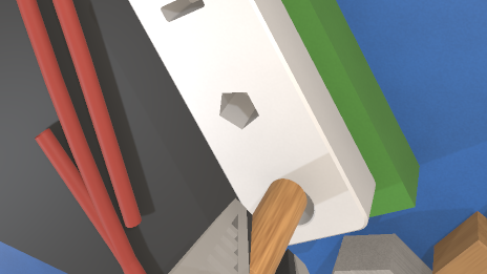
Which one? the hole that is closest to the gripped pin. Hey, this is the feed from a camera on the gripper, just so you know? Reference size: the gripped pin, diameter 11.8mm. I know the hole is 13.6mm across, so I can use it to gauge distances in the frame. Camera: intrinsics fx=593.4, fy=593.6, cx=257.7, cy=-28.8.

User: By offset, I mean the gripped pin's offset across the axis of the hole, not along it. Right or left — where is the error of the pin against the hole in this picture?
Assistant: Left

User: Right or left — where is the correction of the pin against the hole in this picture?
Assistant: Right

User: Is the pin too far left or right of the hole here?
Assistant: left

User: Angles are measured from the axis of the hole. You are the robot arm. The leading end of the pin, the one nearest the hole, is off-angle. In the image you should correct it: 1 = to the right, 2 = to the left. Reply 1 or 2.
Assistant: 2

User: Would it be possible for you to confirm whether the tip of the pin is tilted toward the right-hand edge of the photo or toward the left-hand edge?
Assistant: It is tilted toward the right-hand edge.

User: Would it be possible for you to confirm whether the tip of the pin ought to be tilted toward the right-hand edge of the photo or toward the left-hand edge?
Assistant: It ought to be tilted toward the left-hand edge.

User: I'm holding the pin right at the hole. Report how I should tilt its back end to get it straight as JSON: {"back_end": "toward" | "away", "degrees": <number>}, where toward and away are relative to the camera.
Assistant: {"back_end": "away", "degrees": 3}

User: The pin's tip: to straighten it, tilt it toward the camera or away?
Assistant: Toward, by 3°.

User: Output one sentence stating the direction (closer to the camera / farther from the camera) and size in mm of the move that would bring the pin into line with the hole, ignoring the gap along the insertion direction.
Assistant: Move it 3 mm farther from the camera.

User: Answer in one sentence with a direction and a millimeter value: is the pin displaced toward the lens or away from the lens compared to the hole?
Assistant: It is displaced 3 mm toward the lens.
